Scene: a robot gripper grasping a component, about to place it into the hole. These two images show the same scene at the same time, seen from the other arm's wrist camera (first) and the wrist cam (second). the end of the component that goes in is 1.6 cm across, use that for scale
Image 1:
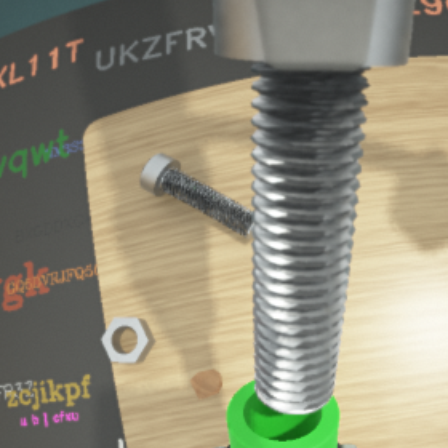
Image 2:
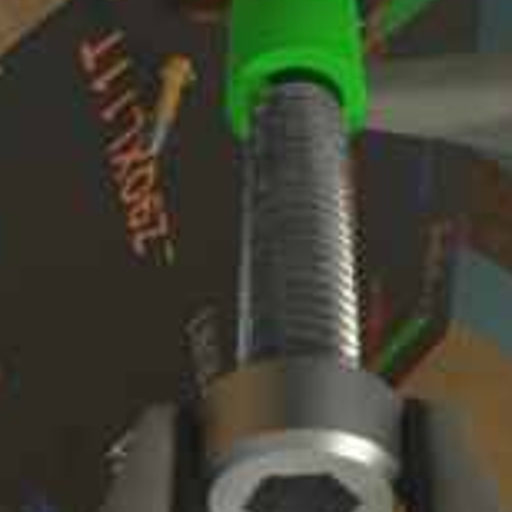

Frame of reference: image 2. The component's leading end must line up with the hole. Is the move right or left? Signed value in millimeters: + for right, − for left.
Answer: -0.1

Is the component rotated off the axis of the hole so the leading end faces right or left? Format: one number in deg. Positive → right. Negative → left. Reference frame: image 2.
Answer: 0

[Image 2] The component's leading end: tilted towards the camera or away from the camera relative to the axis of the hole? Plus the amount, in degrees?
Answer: 2 deg away

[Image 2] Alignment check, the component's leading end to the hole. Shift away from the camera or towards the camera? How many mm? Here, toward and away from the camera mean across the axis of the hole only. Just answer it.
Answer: 2.4 mm away
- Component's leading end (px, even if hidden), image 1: [294, 387]
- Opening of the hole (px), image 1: [282, 410]
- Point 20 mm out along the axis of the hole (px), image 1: [281, 334]
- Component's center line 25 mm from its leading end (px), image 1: [300, 279]
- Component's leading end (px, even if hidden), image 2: [297, 120]
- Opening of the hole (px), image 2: [296, 105]
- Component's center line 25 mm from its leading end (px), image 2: [298, 221]
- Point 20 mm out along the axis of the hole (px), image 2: [298, 184]
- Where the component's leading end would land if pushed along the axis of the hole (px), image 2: [296, 94]
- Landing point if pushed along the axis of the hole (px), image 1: [294, 411]

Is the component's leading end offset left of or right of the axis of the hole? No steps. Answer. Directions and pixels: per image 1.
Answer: Right

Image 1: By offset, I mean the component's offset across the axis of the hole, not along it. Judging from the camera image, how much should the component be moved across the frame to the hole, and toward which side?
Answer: 2.4 mm toward the left
